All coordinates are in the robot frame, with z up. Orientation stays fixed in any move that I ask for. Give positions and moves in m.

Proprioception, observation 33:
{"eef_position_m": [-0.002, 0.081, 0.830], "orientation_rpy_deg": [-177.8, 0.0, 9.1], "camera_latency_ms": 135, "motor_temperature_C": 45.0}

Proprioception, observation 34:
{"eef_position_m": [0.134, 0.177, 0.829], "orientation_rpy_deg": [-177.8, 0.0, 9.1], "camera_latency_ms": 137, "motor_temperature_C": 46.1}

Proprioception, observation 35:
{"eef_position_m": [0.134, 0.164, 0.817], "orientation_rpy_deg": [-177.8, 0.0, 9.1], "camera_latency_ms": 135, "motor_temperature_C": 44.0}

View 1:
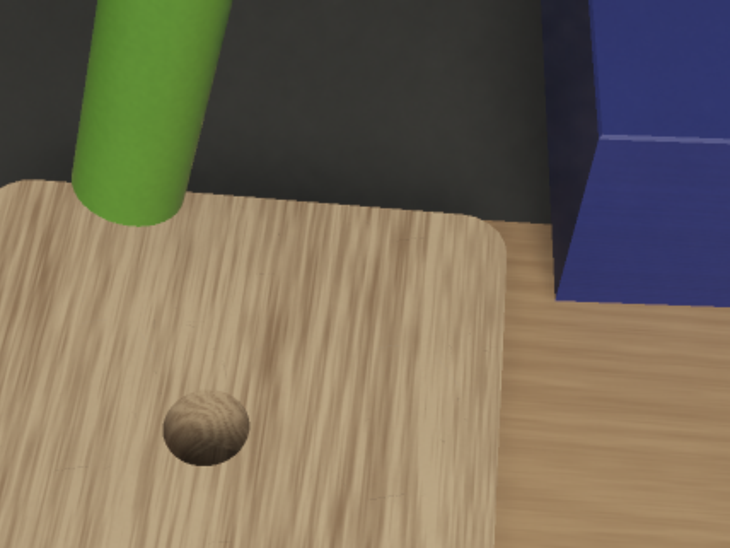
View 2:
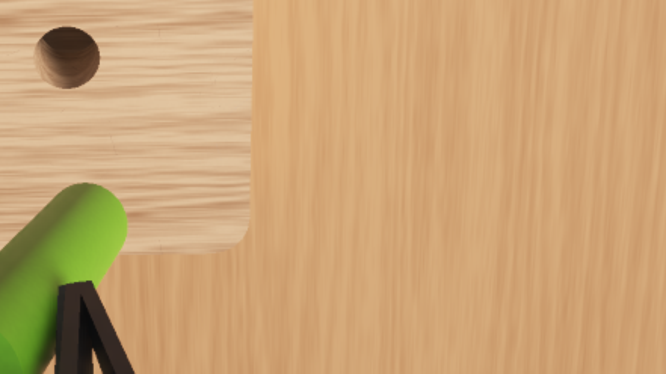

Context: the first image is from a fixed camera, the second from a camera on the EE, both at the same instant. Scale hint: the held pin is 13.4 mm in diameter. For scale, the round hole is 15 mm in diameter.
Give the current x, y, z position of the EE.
[0.134, 0.164, 0.817]

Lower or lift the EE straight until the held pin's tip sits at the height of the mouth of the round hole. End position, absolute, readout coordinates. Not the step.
[0.134, 0.164, 0.746]

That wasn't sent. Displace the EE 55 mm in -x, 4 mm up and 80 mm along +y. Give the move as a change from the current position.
[-0.055, 0.080, 0.004]
